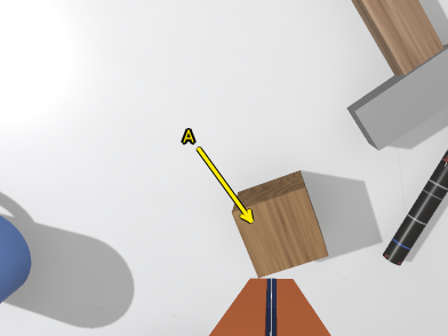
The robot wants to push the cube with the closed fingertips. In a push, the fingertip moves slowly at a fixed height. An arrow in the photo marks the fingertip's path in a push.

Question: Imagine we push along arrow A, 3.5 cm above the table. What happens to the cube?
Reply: It slides, and turns counterclockwise by about 25° (seen from above).
